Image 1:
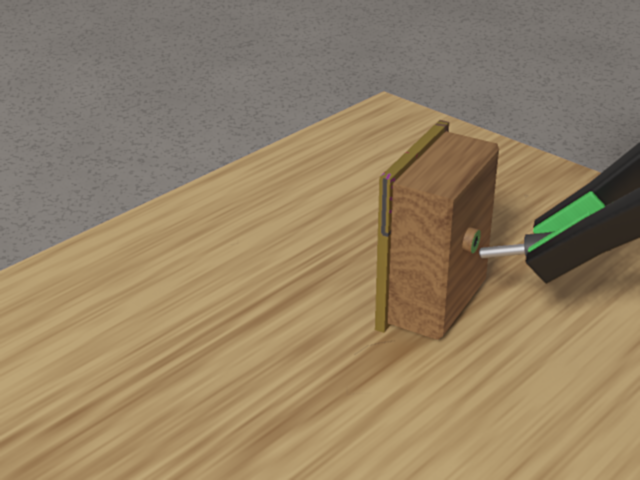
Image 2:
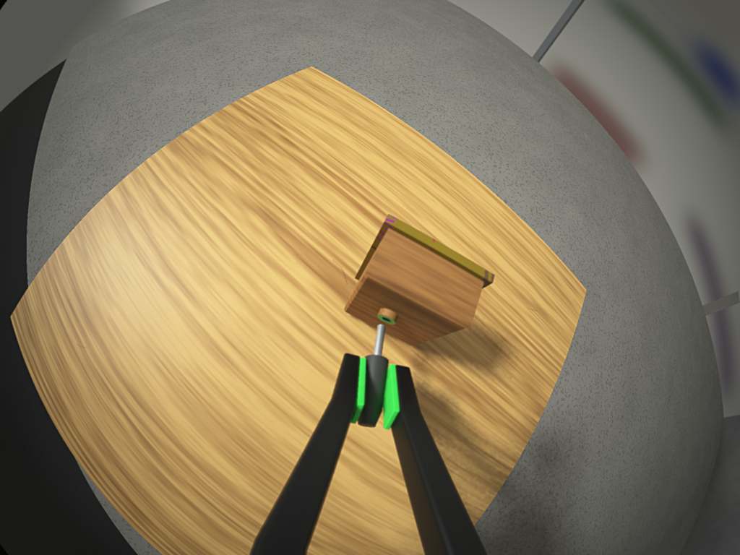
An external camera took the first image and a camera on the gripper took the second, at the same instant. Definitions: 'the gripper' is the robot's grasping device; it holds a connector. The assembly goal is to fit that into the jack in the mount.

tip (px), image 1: (480, 253)
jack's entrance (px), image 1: (475, 241)
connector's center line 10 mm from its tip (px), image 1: (506, 250)
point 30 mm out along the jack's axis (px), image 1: (552, 263)
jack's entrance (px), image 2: (386, 319)
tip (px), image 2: (381, 325)
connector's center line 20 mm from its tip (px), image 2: (376, 363)
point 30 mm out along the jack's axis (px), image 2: (358, 378)
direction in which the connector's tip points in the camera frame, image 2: [0.14, -0.76, 0.64]
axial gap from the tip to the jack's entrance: 2 mm
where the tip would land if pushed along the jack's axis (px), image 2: (383, 321)
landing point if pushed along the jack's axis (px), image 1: (474, 251)

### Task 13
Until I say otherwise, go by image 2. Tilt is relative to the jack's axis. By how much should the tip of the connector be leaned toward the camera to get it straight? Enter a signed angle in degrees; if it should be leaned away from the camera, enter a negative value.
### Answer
16°

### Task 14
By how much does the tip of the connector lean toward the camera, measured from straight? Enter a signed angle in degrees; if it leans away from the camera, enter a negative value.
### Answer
-16°

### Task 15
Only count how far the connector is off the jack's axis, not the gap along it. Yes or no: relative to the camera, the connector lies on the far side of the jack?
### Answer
Yes

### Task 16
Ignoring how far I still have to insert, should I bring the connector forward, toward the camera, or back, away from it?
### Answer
I should bring it forward.

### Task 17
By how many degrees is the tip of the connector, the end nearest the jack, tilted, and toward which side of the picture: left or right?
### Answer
14° to the left

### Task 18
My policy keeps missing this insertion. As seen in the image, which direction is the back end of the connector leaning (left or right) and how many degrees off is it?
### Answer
Right, 14 degrees
